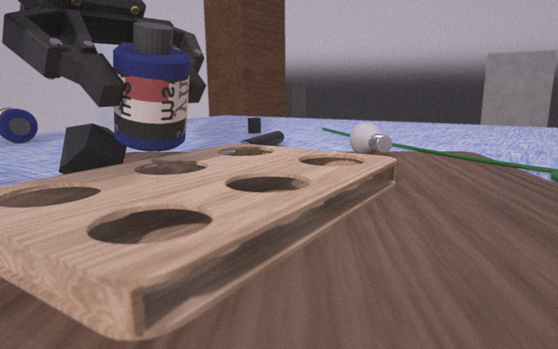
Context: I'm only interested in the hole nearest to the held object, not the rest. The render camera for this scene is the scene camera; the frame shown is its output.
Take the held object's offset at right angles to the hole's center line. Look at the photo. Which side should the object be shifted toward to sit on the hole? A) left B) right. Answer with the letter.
B
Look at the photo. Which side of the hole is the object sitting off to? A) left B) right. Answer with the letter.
A
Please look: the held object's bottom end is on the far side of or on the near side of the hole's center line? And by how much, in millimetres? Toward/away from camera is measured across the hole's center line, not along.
Can't tell exactly from this view: somewhere between 10.0 mm to the far side and 23.0 mm to the far side. I'd look again from closer, or from another side.
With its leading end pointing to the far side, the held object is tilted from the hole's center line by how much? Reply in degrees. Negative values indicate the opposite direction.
15.9
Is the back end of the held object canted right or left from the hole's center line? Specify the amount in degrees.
Right, 5.7°
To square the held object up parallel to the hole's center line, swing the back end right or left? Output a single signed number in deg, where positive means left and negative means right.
5.7
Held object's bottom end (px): x=150, y=139
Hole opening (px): x=171, y=167
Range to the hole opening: 22.2 cm
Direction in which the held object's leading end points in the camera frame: [-0.16, 0.89, 0.43]
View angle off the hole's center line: 79.2°
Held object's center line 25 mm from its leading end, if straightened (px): x=147, y=93
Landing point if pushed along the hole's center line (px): x=152, y=164
